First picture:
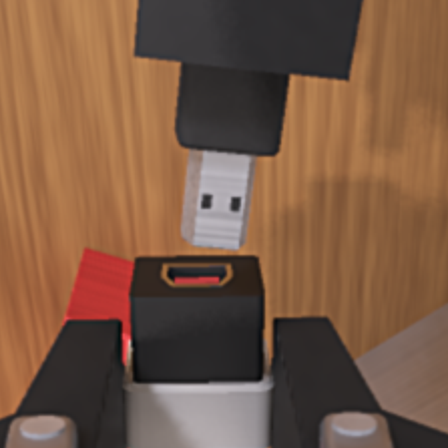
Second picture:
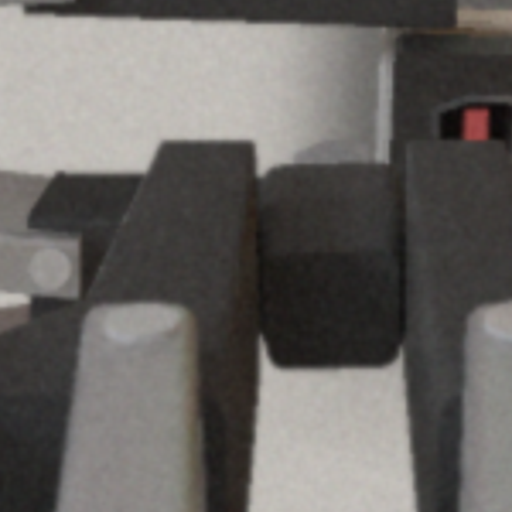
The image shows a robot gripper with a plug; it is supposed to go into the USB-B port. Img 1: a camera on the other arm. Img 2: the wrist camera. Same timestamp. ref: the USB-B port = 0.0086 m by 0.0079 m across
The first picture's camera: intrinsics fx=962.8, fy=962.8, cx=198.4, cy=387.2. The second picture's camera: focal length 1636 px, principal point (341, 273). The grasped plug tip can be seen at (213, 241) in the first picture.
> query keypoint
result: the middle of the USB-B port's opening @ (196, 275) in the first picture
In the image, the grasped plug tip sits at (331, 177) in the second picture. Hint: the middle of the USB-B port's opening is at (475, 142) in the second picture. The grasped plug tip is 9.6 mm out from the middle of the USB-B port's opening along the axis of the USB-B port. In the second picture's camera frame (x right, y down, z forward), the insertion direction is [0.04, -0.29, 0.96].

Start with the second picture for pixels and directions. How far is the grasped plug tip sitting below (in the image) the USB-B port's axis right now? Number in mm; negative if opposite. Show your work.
Leading end at (331, 177), USB-B port at (475, 142)
Gap along the axis ≈ 9.6 mm
Pushed straight in, it lands at (335, 156)
Its miss has a component of 15.3 px down in the image
Scale that way ≈ 9.28 px/mm
Offset = 15.3 / 9.28 = 1.6 mm
Answer: 1.6
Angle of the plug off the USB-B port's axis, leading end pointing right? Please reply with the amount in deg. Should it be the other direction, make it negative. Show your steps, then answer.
Leading end at (331, 177)
30 mm back along its center line: (332, 302)
If it were straight, that would be at (316, 261)
The difference has a component of 15.6 px right
At about 12.03 px/mm, that's 15.6 / 12.03 = 1.3 mm
Its rear end leans asin(1.3 / 30) = 2° that way, so its leading end points left
Answer: -2
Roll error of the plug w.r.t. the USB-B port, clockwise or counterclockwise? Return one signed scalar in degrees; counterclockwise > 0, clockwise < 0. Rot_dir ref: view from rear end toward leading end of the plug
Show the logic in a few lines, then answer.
Across its leading end, its midline runs from (295, 178) to (368, 176)
Matched to the USB-B port, that would run from (295, 176) to (368, 178)
So it's rolled about 3° counterclockwise
Answer: 3
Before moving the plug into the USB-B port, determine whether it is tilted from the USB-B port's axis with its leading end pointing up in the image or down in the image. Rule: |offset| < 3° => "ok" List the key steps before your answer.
Leading end at (331, 177)
30 mm back along its center line: (332, 302)
If it were straight, that would be at (316, 261)
The difference has a component of 41.4 px down in the image
At about 11.51 px/mm, that's 41.4 / 11.51 = 3.6 mm
Its rear end leans asin(3.6 / 30) = 7° that way, so its leading end points up in the image
Answer: Up
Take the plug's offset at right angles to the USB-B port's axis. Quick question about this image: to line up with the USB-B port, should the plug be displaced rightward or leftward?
It should be displaced rightward.
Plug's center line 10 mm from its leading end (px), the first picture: (222, 161)
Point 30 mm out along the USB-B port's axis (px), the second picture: (489, 214)
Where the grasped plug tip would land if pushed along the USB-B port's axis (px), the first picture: (213, 312)
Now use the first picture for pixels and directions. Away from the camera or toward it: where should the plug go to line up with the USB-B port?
Away from it
